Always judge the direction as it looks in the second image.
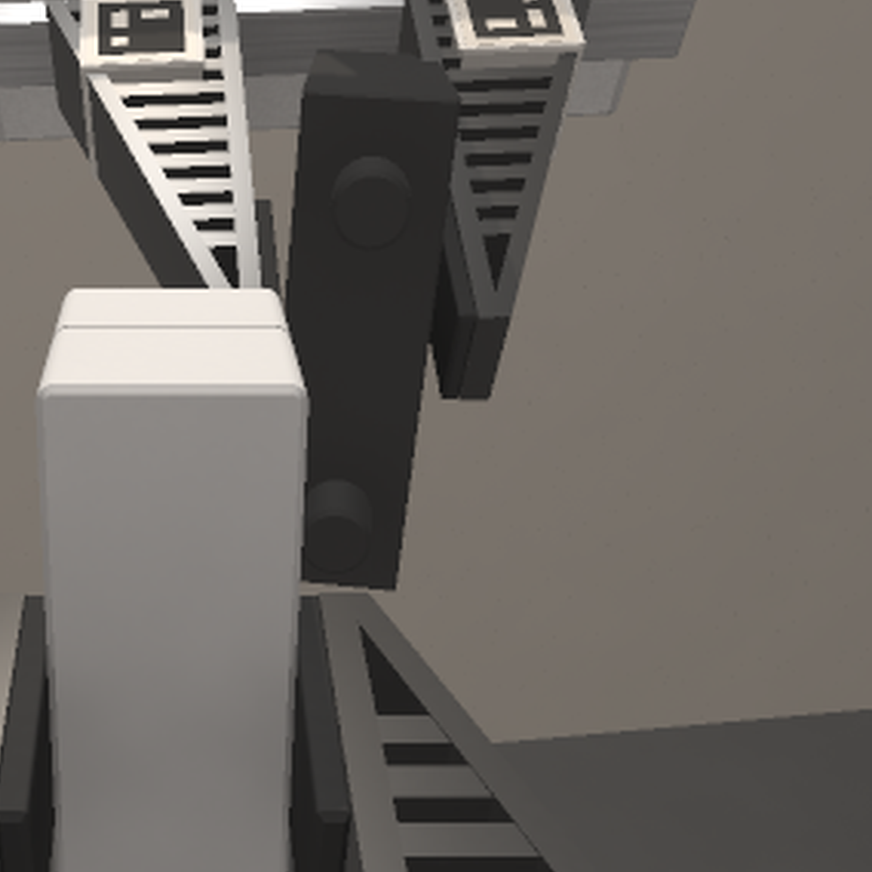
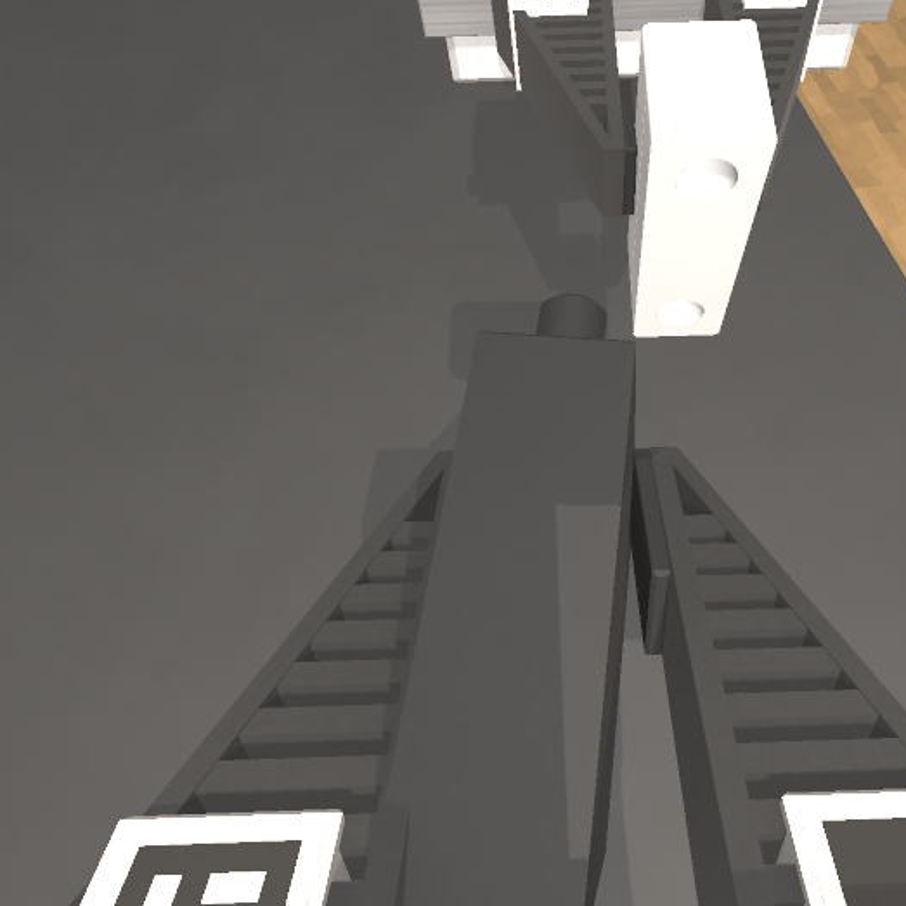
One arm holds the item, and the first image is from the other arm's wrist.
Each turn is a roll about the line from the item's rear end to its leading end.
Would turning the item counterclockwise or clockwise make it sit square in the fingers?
Clockwise
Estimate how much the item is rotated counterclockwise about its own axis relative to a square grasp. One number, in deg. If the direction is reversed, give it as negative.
5
